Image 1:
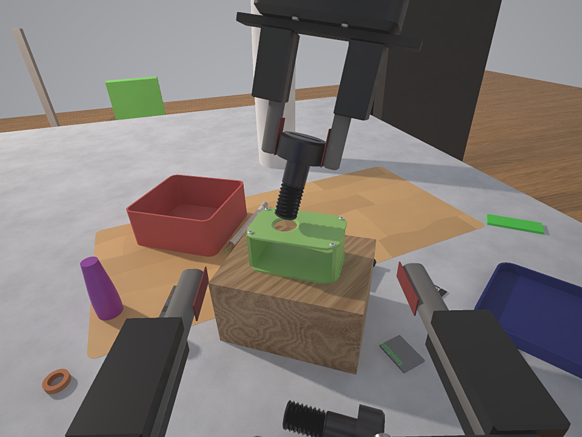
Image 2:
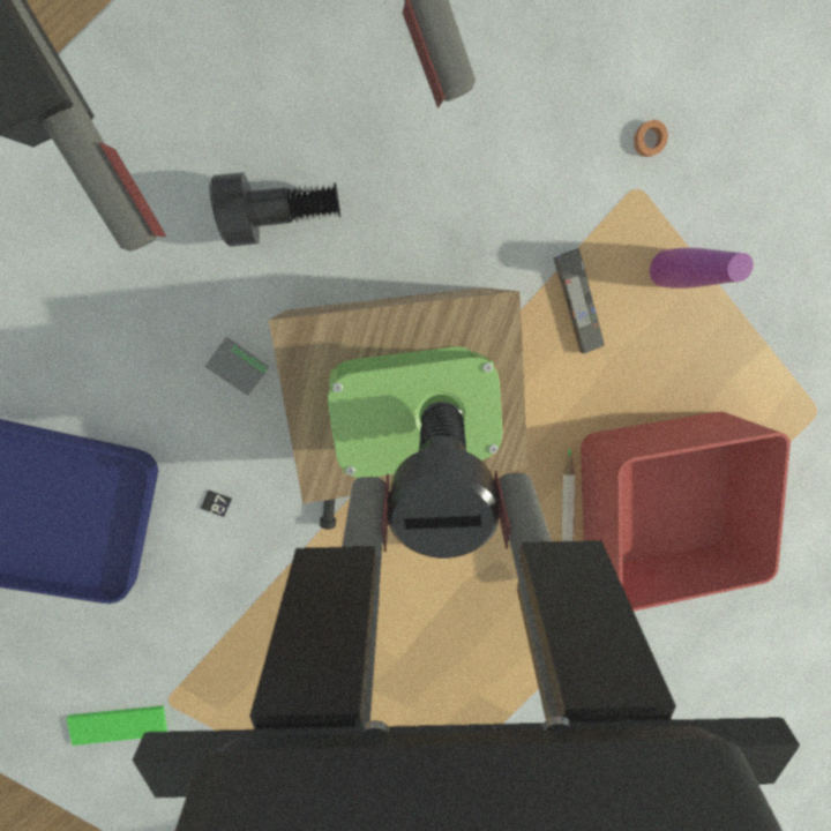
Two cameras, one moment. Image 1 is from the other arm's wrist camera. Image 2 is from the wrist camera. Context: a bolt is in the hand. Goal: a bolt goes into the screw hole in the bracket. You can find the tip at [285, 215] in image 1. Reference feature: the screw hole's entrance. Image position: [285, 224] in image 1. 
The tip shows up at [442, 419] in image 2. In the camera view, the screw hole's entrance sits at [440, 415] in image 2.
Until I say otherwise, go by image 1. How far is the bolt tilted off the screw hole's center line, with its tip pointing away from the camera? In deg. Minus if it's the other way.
-9
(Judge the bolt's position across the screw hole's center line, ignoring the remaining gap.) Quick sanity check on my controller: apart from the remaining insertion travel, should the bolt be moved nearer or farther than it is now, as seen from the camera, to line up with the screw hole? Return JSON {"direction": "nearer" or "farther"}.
{"direction": "farther"}
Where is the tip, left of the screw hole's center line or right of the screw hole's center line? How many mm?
0 mm
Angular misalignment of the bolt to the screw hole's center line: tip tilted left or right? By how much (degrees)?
left, 16°
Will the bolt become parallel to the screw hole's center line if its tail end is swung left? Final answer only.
yes
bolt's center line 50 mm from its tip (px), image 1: [299, 158]
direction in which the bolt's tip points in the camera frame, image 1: [-0.23, 0.90, 0.37]
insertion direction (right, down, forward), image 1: [0.04, 0.85, 0.53]
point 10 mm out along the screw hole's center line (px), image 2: [444, 421]
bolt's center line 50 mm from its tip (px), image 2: [442, 490]
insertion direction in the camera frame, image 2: [-0.14, -0.26, 0.95]
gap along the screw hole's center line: 9 mm
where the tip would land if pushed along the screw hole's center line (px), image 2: [438, 413]
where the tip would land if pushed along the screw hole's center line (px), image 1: [285, 224]
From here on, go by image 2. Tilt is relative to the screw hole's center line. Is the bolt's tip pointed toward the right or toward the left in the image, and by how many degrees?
Toward the right, 10°
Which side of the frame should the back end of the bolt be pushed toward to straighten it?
Right
